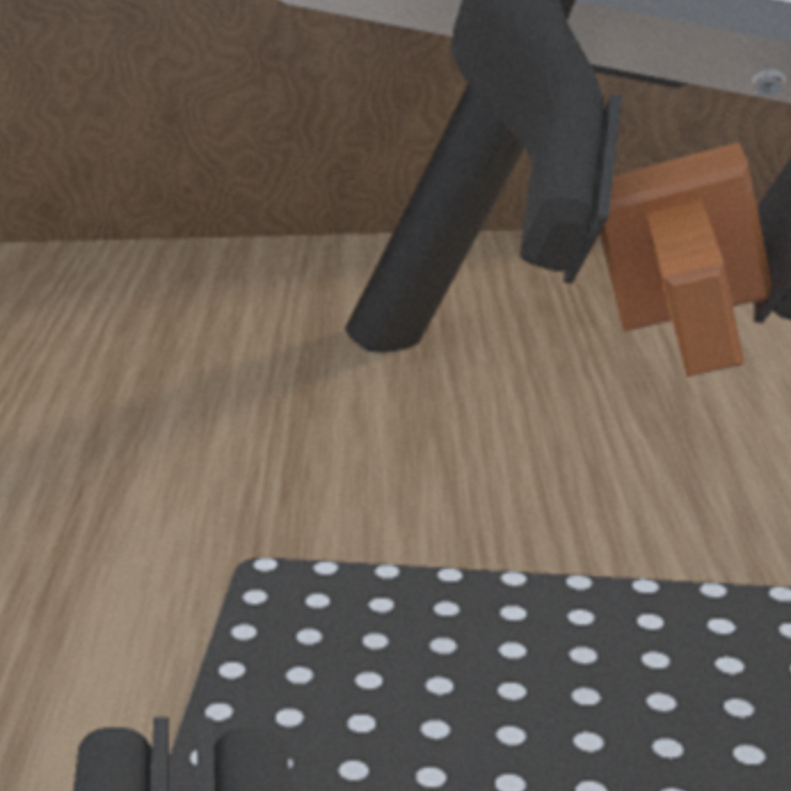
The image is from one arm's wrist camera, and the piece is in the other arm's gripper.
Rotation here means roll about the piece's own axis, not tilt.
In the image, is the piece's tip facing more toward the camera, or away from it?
Toward
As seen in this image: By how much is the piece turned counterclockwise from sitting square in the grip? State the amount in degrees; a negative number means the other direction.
+29
